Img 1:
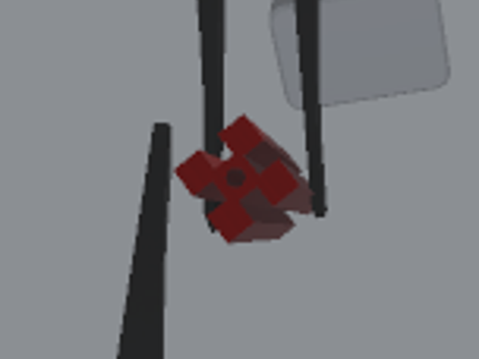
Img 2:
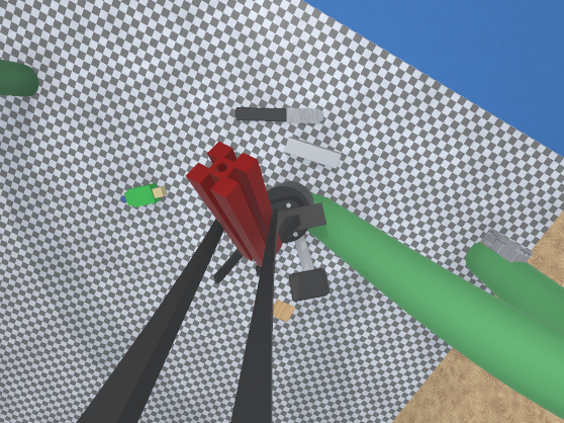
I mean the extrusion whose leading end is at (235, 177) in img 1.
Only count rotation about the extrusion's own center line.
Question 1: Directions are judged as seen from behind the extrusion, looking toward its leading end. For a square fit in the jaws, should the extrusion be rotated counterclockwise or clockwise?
Counterclockwise
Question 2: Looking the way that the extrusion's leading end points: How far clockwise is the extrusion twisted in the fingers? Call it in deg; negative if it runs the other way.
+30
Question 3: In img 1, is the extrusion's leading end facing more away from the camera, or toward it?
Toward
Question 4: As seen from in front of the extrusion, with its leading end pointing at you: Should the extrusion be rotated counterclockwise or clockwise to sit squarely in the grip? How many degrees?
30° clockwise
